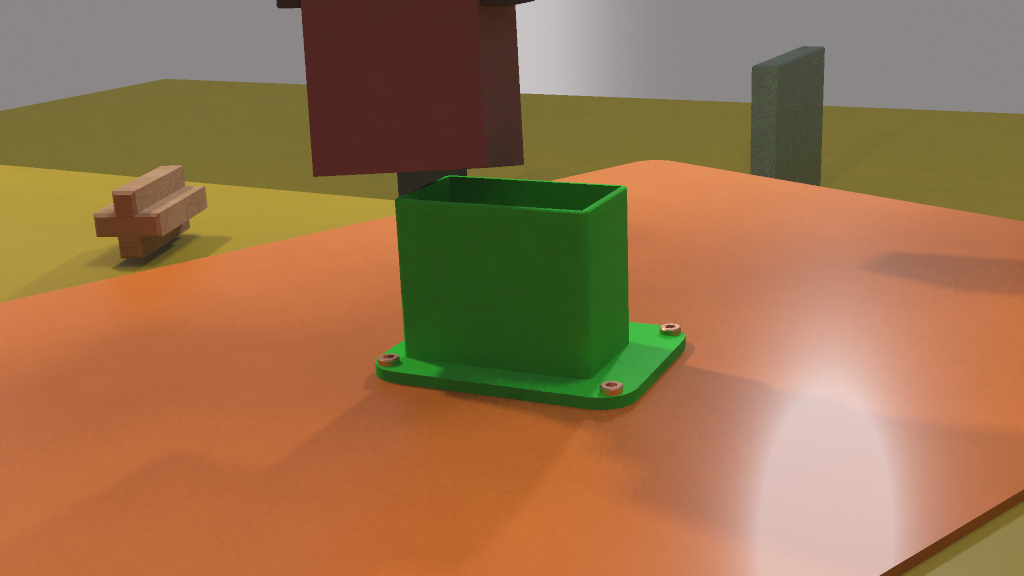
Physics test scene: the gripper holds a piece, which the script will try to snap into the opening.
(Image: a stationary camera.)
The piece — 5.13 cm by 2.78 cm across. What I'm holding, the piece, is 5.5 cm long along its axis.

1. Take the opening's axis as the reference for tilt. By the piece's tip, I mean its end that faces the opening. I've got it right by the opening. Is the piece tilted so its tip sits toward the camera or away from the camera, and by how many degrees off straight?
Tip toward the camera, 11°
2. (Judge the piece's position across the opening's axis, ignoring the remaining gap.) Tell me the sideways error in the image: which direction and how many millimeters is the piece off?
Left, 25 mm
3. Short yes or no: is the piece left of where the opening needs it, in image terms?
Yes
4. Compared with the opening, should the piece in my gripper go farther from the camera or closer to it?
It should go closer to the camera.
